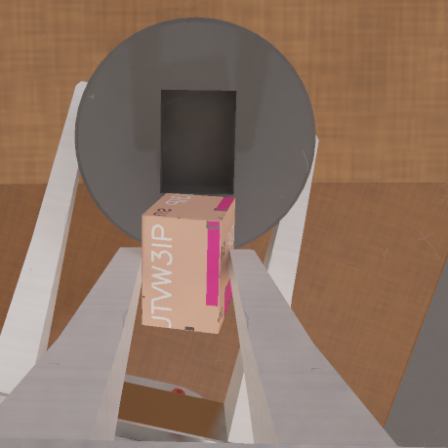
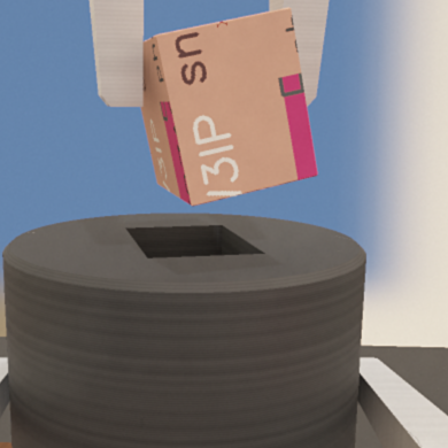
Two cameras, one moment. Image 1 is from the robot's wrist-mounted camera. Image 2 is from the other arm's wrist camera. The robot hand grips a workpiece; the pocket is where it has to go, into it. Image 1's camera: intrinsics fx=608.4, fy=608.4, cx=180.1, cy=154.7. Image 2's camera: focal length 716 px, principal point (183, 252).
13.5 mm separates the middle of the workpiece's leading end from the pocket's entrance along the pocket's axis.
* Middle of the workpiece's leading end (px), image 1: (199, 244)
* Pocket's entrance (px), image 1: (197, 142)
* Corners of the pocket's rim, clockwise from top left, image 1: (160, 89), (236, 90), (233, 194), (160, 193)
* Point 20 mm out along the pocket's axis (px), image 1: (198, 156)
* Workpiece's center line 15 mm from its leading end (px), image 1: (186, 264)
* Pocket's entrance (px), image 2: (189, 239)
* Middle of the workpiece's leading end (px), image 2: (229, 180)
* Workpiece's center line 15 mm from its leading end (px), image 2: (209, 78)
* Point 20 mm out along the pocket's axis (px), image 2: (190, 129)
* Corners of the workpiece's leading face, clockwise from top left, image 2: (157, 184), (258, 160), (318, 175), (191, 206)
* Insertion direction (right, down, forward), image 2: [-0.01, 0.98, 0.21]
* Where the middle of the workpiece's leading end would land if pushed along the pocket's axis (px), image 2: (227, 269)
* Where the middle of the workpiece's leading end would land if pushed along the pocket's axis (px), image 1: (198, 228)
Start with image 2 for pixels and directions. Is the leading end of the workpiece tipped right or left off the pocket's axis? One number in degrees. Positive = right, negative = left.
12
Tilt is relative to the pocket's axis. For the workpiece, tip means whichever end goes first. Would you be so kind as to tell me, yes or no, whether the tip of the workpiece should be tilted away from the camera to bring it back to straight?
No
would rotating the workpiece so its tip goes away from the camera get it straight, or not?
no
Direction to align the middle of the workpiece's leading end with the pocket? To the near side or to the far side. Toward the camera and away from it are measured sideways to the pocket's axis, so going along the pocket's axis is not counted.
Far side
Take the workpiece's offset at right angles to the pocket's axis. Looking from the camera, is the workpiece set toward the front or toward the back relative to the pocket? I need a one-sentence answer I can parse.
It is set toward the front.
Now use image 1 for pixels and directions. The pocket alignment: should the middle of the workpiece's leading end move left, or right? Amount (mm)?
0.4 mm left
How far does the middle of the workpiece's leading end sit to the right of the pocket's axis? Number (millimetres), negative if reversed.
0.4
